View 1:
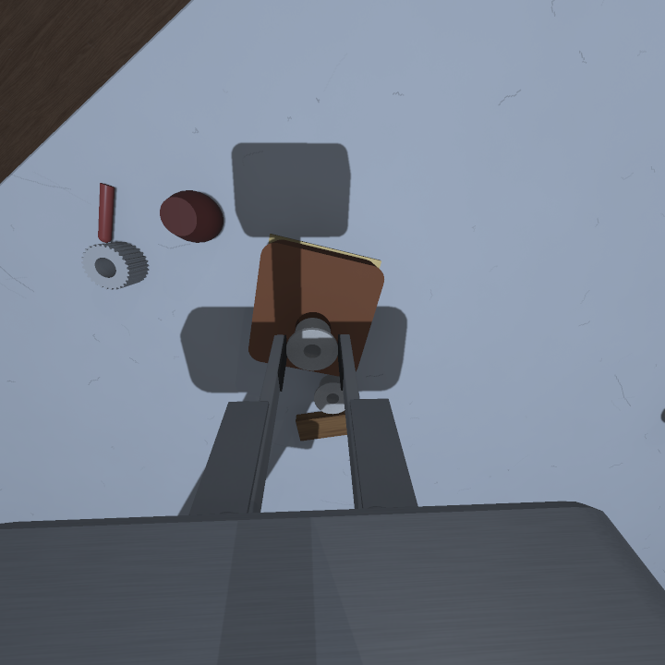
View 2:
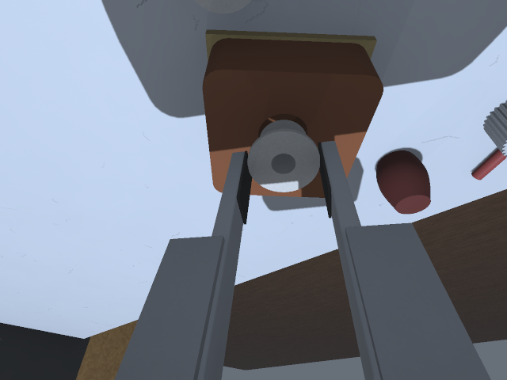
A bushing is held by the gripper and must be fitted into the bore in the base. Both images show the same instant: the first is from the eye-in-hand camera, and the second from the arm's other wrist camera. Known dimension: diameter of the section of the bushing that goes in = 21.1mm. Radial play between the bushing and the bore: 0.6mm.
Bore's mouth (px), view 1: [313, 329]
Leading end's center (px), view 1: [312, 332]
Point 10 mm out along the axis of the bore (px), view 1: [312, 335]
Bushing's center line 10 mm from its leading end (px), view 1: [312, 342]
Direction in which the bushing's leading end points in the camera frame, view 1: [-0.04, -0.57, 0.82]
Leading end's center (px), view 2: [283, 142]
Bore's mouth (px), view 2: [282, 134]
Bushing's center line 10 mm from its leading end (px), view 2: [283, 153]
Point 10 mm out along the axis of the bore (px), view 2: [283, 149]
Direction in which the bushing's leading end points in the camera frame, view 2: [0.08, -0.62, 0.78]
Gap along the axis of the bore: 5.5 mm
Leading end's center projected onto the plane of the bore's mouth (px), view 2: [282, 134]
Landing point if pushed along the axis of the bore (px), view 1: [313, 329]
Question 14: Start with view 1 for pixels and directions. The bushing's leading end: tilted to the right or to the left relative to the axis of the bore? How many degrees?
Left, 2°
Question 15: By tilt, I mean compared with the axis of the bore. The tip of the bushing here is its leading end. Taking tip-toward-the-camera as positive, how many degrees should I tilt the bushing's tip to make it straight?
-12 degrees
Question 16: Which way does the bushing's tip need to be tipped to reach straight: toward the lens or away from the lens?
Away from the lens, by 12°.
